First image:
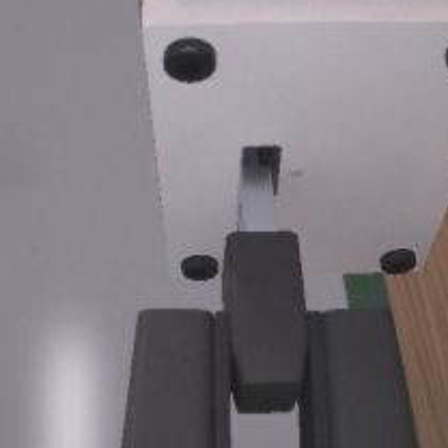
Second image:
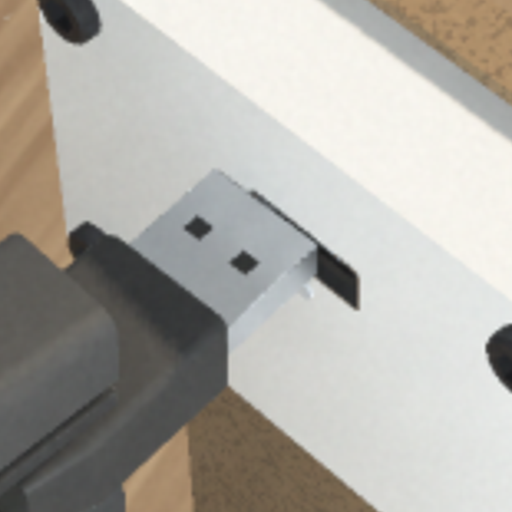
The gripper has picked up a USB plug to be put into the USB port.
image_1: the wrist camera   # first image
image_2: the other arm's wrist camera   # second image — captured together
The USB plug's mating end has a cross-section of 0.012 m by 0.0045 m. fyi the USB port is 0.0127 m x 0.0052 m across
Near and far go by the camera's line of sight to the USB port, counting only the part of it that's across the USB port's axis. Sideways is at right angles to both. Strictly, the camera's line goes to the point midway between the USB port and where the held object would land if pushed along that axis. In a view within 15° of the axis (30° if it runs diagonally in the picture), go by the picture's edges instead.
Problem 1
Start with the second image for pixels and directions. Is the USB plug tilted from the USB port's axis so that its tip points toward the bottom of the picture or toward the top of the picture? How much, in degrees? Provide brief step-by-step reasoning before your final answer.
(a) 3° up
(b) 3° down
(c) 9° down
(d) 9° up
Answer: Tip at (267, 219)
10 mm back along its center line: (186, 291)
If it were straight, that would be at (182, 286)
The difference has a component of 6.6 px toward the bottom of the picture
At about 11.91 px/mm, that's 6.6 / 11.91 = 0.6 mm
Its tail end leans asin(0.6 / 10) = 3° that way, so its tip points toward the top of the picture
So: a

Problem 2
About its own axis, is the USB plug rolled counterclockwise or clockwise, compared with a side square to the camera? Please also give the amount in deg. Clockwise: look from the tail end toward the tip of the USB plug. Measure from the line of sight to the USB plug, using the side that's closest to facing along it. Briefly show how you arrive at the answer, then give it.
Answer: Across its tip, its midline runs from (215, 181) to (319, 258)
Square to the camera, that would run from (220, 167) to (314, 271)
So it's rolled about 25° counterclockwise
So: Counterclockwise, 25°

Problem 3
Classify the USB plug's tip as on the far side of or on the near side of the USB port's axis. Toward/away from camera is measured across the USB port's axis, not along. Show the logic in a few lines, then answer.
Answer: The second image: tip at (267, 219), USB port at (304, 249)
The first image: tip at (252, 190), USB port at (259, 172)
Let g be the gap along the axis, d the offset away from the second image's camera, and s the offset downward in the second image
s ≈ -4.0 mm
In the second image it looks 0.9 mm out along the axis: 0.91 g + 0.42 d = 0.9
In the first image it looks -1.3 mm across the axis (right is positive): 0.84 d + 0.55 s = -1.3
Solving: g = 0.5 mm, d = 1.1 mm
So: Far side

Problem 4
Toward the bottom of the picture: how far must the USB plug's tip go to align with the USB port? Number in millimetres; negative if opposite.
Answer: 4.0

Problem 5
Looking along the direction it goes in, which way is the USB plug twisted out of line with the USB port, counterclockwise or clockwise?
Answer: It's twisted 3° clockwise out of line.
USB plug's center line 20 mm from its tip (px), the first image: (261, 305)
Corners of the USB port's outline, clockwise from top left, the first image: (243, 146), (279, 146), (275, 195), (241, 196)
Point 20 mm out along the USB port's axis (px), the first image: (267, 293)
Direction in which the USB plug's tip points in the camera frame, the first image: [-0.01, -0.78, 0.62]
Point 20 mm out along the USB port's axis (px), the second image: (132, 388)
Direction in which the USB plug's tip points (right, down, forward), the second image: [0.67, -0.59, 0.45]
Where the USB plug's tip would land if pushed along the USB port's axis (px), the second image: (271, 216)
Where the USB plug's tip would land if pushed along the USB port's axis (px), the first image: (252, 187)

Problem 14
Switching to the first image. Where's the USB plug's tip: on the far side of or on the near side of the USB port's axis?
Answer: Far side
